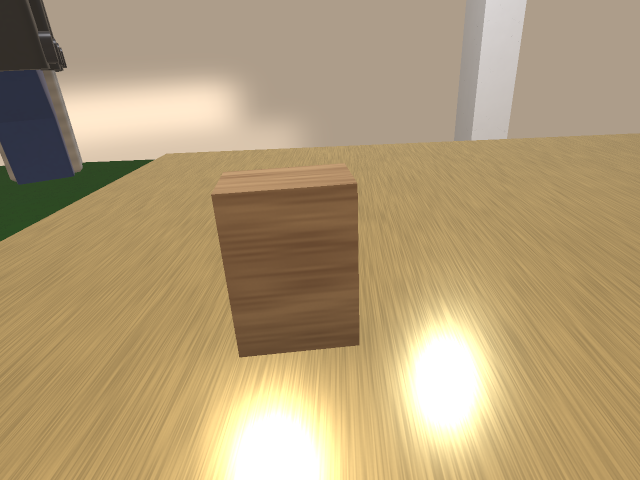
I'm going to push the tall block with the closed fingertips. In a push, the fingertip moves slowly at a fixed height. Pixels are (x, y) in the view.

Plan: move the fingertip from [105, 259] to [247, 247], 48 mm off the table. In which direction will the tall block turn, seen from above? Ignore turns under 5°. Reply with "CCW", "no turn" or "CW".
CCW
